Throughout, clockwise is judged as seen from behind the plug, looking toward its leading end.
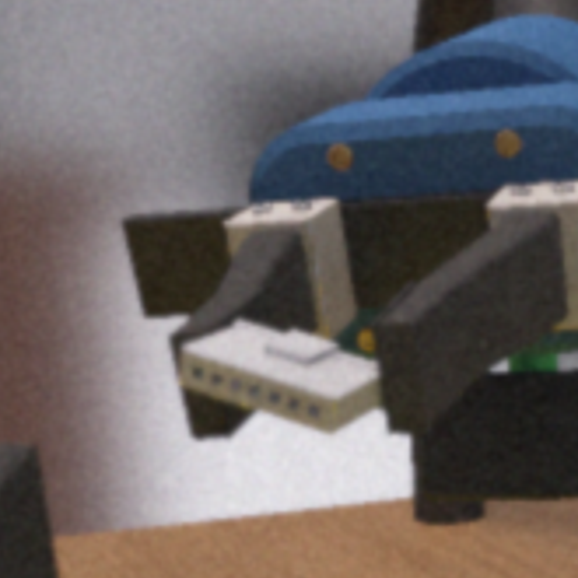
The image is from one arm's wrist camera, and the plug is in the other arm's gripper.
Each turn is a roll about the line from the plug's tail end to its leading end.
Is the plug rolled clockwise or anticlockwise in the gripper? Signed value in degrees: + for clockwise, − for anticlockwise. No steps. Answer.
-17
